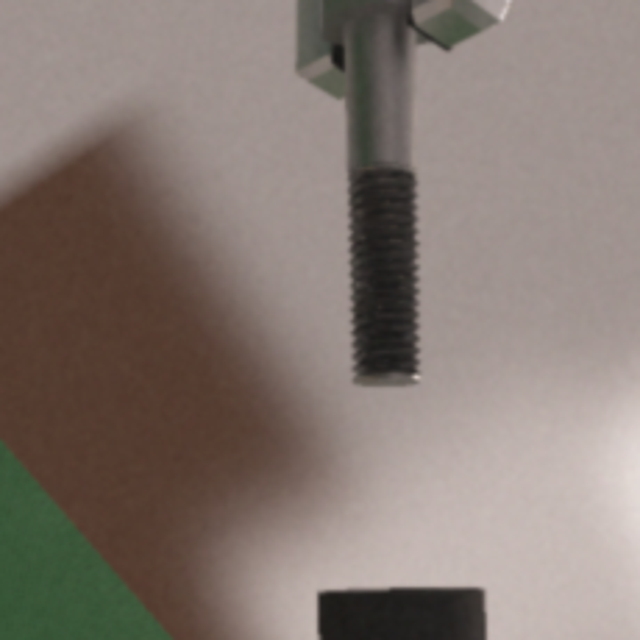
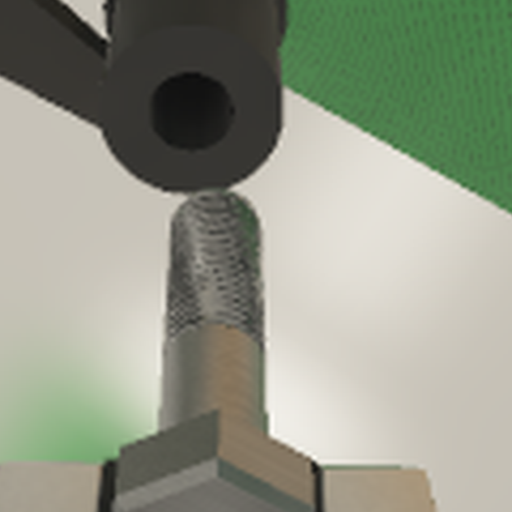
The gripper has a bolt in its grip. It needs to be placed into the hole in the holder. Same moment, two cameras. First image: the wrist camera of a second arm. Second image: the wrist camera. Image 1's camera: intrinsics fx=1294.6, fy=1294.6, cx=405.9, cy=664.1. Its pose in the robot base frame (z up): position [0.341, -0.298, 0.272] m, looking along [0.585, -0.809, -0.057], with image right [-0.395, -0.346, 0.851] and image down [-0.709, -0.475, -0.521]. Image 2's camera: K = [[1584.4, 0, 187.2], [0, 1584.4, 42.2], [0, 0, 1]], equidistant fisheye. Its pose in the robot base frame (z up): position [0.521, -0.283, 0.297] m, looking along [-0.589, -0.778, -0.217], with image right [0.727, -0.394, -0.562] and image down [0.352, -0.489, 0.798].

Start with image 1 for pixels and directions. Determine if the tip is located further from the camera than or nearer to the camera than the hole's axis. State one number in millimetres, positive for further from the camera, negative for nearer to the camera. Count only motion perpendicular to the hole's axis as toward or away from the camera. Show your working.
Image 1: tip at (386, 383), hole at (401, 590)
Image 2: tip at (216, 226), hole at (191, 112)
Let g be the gap along the axis, d the offset away from image 1's camera, and s the offset to the right in image 1
s ≈ -1.2 mm
In image 1 it looks 22.9 mm out along the axis: 1.0 g + 0.03 d = 22.9
In image 2 it looks 2.7 mm across the axis (right is positive): 0.81 d - 0.59 s = 2.7
Solving: g = 22.8 mm, d = 2.5 mm
Answer: 2.5
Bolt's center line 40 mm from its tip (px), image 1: (379, 7)
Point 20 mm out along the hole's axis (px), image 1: (398, 406)
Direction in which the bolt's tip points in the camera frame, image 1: [0.02, 1.00, 0.09]
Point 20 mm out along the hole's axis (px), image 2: (186, 204)
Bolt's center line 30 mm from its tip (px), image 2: (213, 427)
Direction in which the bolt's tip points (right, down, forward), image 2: [0.02, -0.37, 0.93]
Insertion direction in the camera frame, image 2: [0.02, -0.37, 0.93]
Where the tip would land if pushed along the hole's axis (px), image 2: (217, 117)
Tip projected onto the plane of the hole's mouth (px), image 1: (390, 589)
